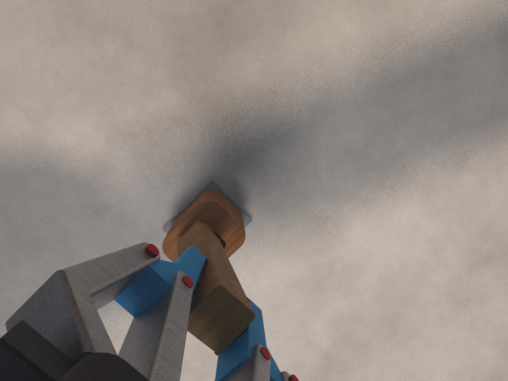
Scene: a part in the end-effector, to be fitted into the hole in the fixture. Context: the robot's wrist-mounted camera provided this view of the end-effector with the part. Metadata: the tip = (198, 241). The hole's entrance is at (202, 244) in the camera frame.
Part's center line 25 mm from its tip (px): (202, 255)
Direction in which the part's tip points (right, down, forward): [-0.24, -0.16, 0.96]
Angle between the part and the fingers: 14°
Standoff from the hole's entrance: 3.9 mm
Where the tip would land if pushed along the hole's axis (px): (198, 239)
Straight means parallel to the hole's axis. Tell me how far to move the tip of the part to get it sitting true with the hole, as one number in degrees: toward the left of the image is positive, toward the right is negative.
-9°
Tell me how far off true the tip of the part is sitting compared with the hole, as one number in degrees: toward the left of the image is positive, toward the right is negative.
9°
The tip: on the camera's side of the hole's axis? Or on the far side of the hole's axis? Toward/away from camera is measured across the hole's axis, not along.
Camera's side
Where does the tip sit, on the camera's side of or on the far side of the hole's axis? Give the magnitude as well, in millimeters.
3.0 mm to the camera's side
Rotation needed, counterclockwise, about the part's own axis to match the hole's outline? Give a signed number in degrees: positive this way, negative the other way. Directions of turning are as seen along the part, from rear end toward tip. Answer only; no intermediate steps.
0
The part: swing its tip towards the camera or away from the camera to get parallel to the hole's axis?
Towards
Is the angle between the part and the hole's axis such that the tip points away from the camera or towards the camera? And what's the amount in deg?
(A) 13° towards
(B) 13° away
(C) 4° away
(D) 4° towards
C
